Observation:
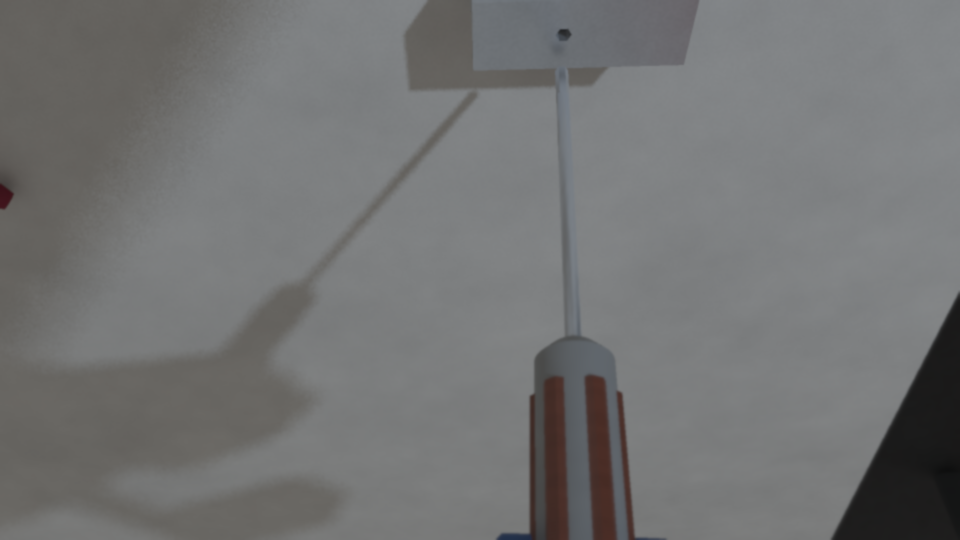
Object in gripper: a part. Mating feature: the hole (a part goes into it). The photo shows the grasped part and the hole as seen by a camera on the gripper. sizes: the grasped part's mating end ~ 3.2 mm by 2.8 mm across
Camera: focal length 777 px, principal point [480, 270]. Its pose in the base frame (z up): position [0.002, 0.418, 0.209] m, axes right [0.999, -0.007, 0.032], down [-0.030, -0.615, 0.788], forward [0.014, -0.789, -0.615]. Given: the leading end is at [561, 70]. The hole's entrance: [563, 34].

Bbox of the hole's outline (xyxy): [555, 28, 571, 40]
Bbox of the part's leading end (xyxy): [555, 65, 567, 75]
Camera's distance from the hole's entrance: 19.7 cm
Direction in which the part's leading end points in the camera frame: [0.04, -0.78, 0.62]
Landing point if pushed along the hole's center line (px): [559, 60]
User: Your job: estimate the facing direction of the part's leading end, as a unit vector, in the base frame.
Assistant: [0.07, -0.01, -1.00]
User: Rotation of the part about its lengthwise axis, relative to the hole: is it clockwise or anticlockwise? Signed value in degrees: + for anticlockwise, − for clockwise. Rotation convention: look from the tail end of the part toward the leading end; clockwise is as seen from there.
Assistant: 0
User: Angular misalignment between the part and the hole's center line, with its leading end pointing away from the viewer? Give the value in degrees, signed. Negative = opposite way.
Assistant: +1
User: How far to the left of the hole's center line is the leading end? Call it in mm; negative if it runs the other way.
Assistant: +1.8
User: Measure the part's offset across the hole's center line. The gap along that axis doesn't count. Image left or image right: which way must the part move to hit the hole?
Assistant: Image right
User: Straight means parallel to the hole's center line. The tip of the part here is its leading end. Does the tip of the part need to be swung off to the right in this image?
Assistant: No.
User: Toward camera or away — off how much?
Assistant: 7.1 mm away from the camera.
